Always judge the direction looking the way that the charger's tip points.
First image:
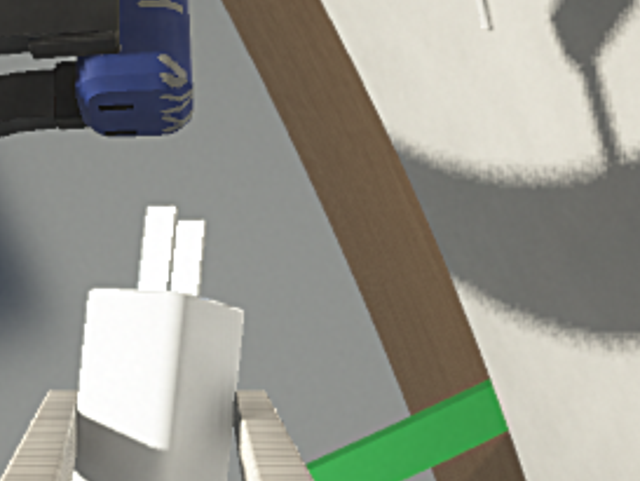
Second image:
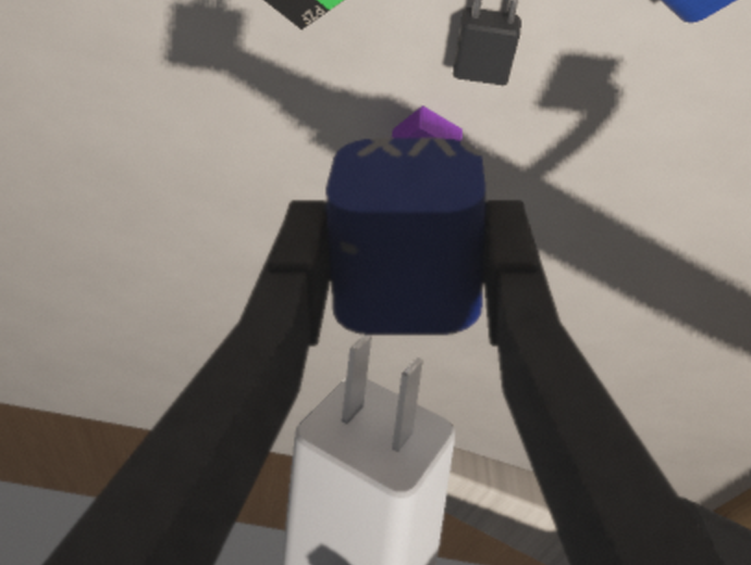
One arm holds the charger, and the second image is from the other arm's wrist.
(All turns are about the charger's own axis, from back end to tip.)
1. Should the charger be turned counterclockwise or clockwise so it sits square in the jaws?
Clockwise
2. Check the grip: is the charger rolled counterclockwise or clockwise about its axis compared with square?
Counterclockwise
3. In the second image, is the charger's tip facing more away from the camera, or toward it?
Toward
